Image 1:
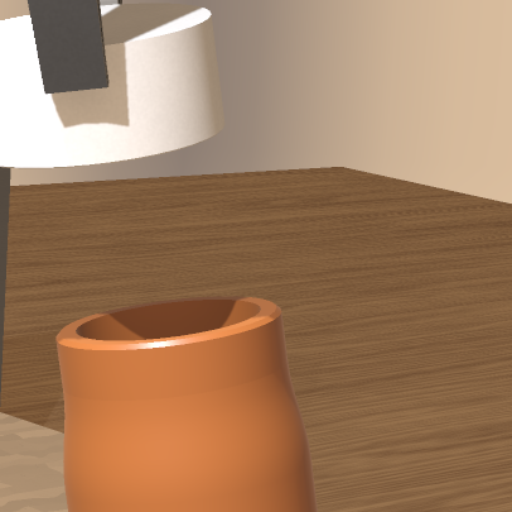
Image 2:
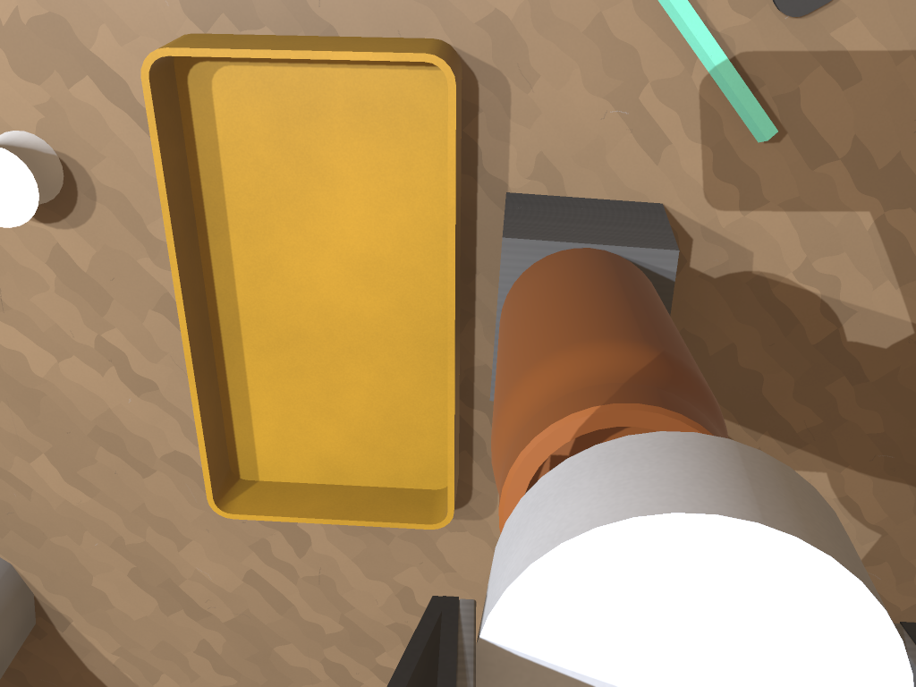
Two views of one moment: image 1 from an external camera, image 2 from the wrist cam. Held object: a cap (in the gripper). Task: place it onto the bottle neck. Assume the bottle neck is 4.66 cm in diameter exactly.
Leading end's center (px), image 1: (98, 138)
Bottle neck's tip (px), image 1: (168, 319)
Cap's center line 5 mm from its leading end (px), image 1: (95, 114)
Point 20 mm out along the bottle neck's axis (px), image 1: (156, 224)
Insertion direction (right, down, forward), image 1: [0.09, 0.97, 0.22]
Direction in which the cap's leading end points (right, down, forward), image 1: [0.08, 0.95, 0.30]
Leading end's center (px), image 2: (669, 596)
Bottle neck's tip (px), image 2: (623, 520)
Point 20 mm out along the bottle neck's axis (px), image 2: (635, 580)
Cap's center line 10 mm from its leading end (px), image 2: (675, 639)
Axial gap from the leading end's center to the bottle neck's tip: 38.6 mm
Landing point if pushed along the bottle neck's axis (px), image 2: (636, 475)
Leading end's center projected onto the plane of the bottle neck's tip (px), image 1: (123, 323)
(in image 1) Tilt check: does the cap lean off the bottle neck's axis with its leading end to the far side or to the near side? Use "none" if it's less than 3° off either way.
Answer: Far side
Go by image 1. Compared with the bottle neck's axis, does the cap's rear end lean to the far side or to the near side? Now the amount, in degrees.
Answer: 4° to the near side
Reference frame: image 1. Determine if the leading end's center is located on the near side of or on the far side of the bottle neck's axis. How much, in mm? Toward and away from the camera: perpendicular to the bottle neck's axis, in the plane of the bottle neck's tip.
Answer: 2.2 mm to the far side
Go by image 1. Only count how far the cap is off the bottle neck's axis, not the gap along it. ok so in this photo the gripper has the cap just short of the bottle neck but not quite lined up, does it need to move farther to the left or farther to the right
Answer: farther to the right
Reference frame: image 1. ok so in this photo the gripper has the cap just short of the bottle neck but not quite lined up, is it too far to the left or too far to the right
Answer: too far to the left
